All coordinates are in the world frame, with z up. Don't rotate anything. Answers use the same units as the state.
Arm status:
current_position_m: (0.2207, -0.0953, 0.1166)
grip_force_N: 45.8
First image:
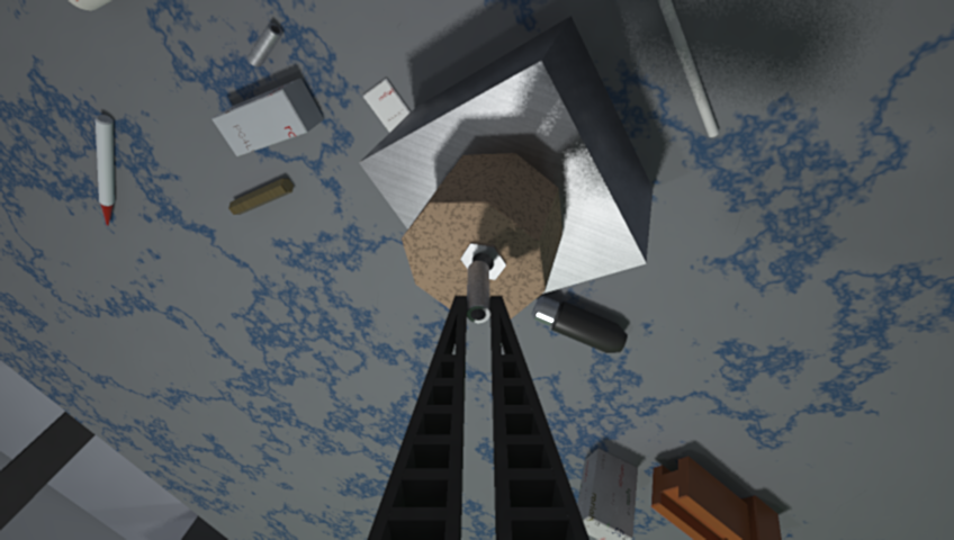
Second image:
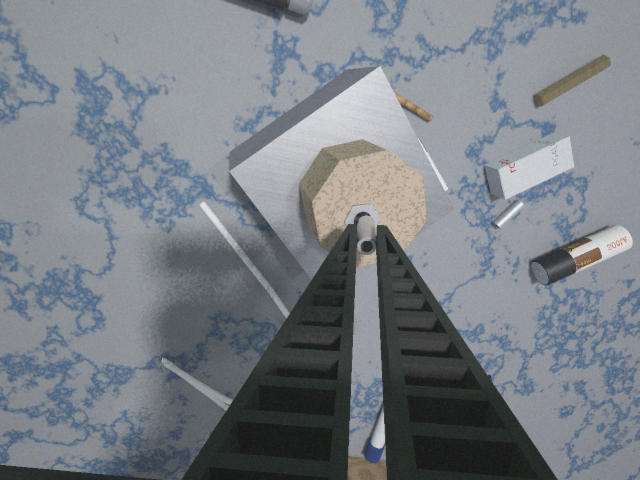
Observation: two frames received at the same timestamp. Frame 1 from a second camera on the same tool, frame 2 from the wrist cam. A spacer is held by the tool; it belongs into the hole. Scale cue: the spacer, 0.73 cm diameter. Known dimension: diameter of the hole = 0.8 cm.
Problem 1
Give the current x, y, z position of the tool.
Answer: (0.2207, -0.0953, 0.1166)

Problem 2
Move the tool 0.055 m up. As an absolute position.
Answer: (0.2207, -0.0953, 0.1716)

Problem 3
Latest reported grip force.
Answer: 45.8 N
